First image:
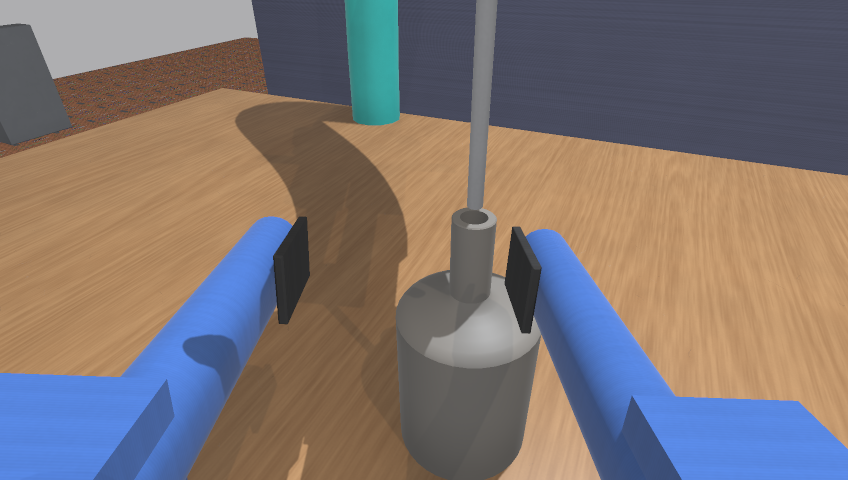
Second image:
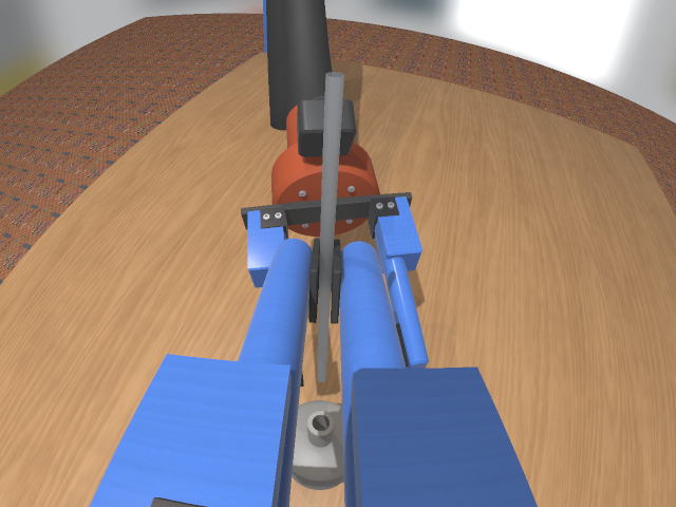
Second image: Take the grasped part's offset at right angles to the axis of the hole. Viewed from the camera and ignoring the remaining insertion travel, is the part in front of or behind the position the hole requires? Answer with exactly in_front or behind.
behind
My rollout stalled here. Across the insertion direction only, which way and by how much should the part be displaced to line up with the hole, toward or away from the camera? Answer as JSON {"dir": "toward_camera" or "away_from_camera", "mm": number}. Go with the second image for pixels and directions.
{"dir": "toward_camera", "mm": 20}
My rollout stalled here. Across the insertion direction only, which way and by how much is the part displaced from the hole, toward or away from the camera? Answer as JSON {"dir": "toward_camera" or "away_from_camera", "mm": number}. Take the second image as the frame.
{"dir": "away_from_camera", "mm": 20}
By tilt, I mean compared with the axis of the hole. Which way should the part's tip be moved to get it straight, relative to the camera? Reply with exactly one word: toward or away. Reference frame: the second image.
away
